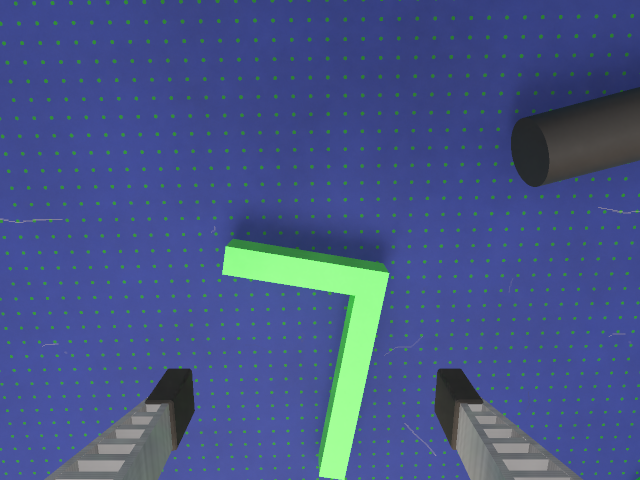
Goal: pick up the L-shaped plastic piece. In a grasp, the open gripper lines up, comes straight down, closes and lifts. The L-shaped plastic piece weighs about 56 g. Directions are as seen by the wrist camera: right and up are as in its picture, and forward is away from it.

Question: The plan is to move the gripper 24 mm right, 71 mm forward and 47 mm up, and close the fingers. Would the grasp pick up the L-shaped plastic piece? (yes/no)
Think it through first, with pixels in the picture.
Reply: Open fingertips: (274, 261) and (440, 262)
Their height above the table: 4 mm
Way in: a finger hits the L-shaped plastic piece at (271, 281).
Answer: no

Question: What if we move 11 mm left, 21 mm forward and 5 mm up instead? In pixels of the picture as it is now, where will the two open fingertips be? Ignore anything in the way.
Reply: (183, 361) and (396, 361)

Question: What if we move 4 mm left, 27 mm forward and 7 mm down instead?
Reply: (203, 382) and (409, 382)

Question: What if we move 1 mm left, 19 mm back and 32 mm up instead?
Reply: (173, 318) and (449, 318)

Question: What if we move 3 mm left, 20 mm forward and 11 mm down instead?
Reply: (200, 398) and (414, 398)

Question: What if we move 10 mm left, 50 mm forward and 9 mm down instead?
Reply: (205, 370) and (388, 370)

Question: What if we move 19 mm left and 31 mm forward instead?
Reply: (175, 365) and (376, 365)
